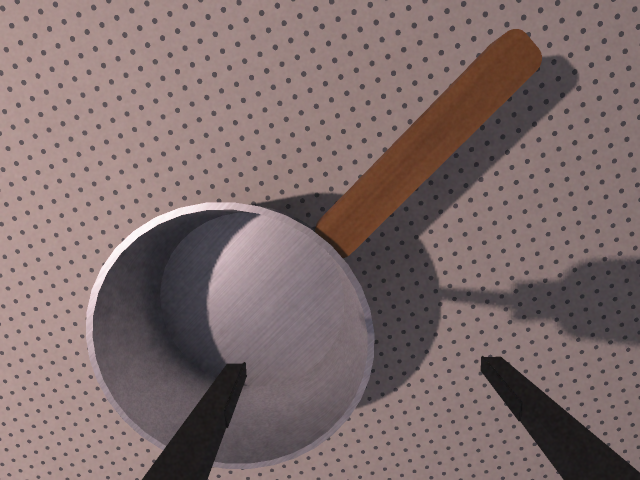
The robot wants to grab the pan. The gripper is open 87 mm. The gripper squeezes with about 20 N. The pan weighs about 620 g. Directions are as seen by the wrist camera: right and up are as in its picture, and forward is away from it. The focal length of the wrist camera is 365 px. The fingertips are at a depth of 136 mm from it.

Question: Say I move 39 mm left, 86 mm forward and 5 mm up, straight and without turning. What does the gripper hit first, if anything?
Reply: The pan

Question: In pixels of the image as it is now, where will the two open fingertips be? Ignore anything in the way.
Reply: [211, 310] and [354, 306]

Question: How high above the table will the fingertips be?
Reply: 27 mm

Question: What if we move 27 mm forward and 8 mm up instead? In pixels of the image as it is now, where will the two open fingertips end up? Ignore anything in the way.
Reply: [258, 329] and [454, 323]

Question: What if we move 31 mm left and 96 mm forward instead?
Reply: [227, 315] and [364, 312]

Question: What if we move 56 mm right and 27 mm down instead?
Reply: [395, 441] and [631, 436]

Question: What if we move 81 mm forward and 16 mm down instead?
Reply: [273, 348] and [420, 344]

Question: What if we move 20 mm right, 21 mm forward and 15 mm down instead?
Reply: [301, 386] and [505, 381]

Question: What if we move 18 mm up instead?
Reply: [246, 320] and [480, 314]

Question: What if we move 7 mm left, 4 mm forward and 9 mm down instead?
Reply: [229, 390] and [457, 384]
